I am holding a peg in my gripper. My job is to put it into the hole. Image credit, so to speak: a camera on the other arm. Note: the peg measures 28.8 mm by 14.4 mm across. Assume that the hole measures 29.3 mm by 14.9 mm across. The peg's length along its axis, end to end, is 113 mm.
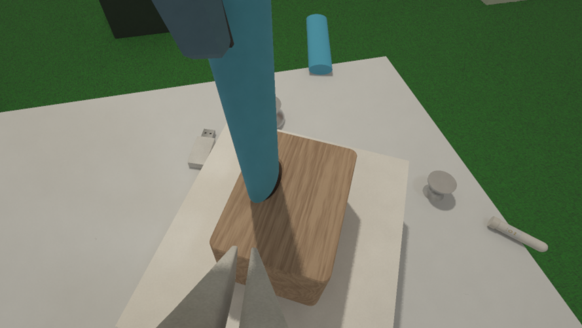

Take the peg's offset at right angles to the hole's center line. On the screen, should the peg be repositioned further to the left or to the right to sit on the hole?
It should be repositioned further to the right.
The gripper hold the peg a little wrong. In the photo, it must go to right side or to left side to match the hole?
Right side
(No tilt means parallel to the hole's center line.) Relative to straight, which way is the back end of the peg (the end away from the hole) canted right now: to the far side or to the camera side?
Camera side
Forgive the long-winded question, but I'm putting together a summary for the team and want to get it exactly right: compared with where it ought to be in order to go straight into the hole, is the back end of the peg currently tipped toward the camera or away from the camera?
Toward
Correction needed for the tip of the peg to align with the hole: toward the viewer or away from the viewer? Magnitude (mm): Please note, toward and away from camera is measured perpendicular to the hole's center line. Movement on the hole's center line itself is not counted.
away, 6.4 mm
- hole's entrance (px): [267, 177]
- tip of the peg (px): [263, 177]
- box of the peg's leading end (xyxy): [247, 153, 278, 202]
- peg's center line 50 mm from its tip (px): [254, 118]
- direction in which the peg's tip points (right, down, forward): [0.04, 0.40, 0.92]
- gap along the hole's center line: 9.6 mm
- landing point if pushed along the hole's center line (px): [263, 187]
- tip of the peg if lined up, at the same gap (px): [267, 167]
